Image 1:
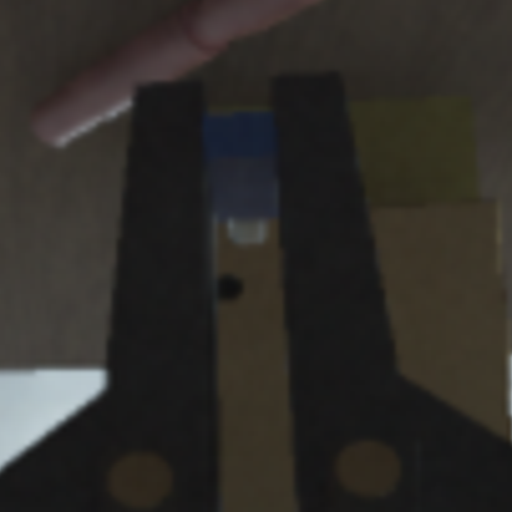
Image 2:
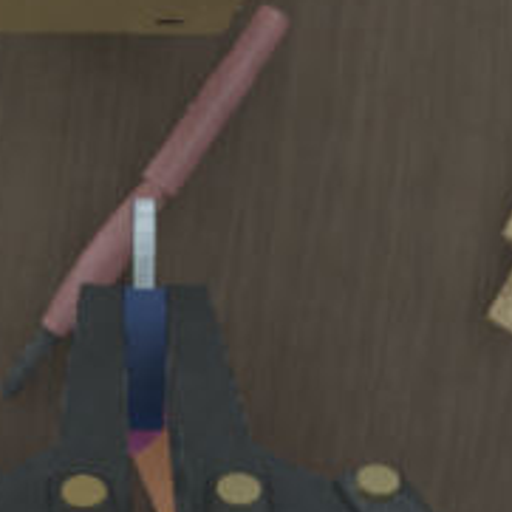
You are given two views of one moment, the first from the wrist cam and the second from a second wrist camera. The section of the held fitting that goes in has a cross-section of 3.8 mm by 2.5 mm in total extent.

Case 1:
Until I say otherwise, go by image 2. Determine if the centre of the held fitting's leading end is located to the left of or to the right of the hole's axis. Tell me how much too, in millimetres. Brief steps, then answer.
Tip at (145, 200), hole at (169, 22)
Gap along the axis ≈ 26.1 mm
Pushed straight in, it lands at (146, 22)
Its miss has a component of 23.5 px to the left
Scale that way ≈ 6.77 px/mm
Offset = 23.5 / 6.77 = 3.5 mm
Answer: Left, 3.5 mm
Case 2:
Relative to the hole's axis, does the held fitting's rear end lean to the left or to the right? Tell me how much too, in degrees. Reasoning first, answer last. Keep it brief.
Tip at (145, 200)
30 mm back along its center line: (143, 404)
If it were straight, that would be at (143, 404)
The difference has a component of 0.1 px to the left
At about 6.95 px/mm, that's 0.1 / 6.95 = 0.0 mm
Its rear end leans asin(0.0 / 30) = 0° that way
Answer: 0°
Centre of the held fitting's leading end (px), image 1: (248, 233)
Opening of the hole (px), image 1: (224, 288)
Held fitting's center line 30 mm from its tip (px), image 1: (240, 147)
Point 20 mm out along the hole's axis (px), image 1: (217, 249)
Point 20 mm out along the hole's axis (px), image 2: (169, 158)
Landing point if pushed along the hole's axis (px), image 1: (253, 286)
